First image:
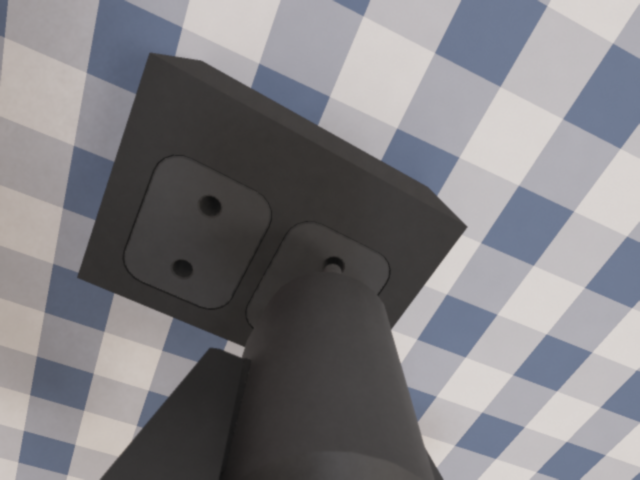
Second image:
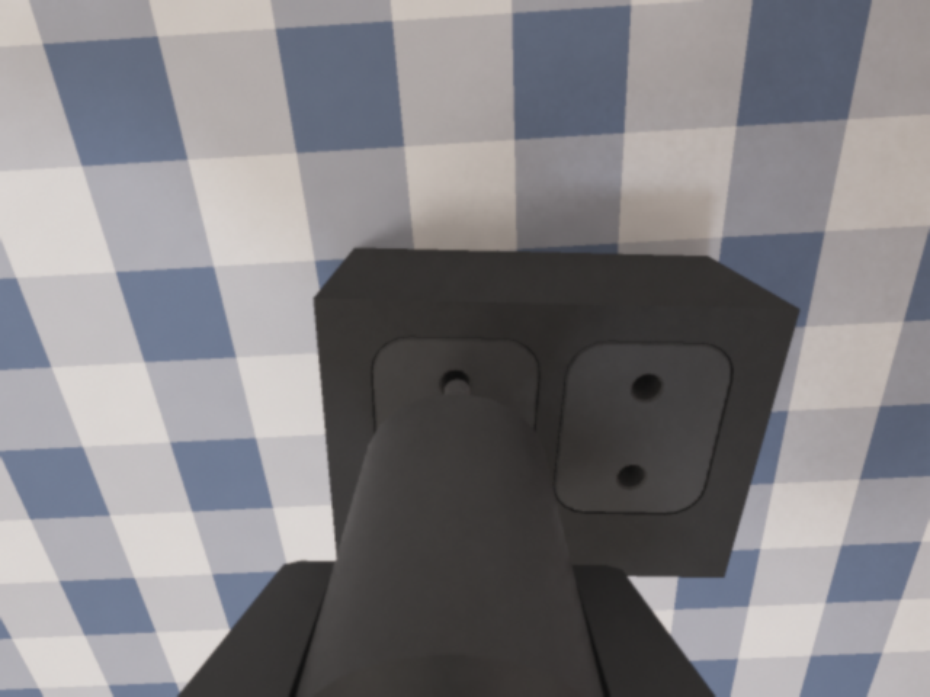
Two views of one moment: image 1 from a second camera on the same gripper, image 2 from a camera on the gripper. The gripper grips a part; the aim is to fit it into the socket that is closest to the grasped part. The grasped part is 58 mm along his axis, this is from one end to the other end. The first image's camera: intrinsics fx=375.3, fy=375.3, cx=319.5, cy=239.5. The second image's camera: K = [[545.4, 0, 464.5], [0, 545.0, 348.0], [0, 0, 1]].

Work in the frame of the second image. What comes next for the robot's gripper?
It's lined up and straight, so slide it straight in.
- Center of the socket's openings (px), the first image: [315, 294]
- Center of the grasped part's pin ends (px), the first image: [314, 299]
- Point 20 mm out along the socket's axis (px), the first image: [315, 343]
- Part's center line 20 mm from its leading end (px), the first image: [313, 351]
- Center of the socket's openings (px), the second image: [454, 430]
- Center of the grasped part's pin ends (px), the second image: [456, 437]
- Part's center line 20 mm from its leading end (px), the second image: [454, 512]
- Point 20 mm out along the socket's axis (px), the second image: [452, 502]
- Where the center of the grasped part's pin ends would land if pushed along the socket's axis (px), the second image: [456, 429]
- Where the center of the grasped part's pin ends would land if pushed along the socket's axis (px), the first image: [314, 294]
